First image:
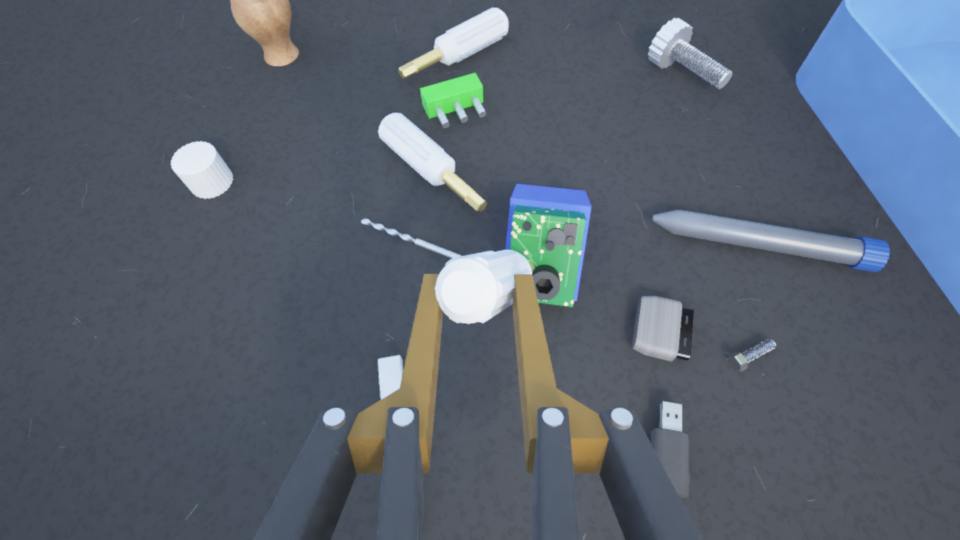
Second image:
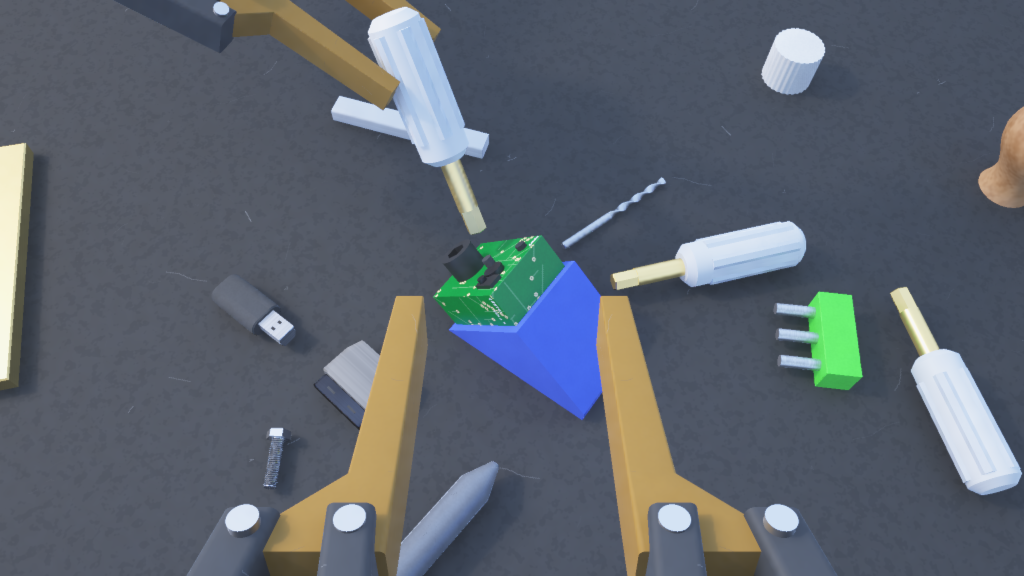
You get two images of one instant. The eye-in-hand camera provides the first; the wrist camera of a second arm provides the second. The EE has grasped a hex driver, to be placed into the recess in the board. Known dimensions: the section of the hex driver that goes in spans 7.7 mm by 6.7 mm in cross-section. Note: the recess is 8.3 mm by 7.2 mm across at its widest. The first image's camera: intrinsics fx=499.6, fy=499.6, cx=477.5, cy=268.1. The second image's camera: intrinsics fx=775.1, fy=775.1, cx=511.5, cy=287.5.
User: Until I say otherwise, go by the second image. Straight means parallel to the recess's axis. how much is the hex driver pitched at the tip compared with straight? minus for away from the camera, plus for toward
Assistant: -6°

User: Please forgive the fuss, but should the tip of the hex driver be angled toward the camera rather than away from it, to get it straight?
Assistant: Yes

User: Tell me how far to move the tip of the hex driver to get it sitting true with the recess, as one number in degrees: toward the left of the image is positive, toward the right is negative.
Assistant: -15°

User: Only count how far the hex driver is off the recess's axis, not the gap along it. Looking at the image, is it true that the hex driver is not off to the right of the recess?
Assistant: No

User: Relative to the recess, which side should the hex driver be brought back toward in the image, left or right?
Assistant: Left

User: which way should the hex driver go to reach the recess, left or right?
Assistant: left
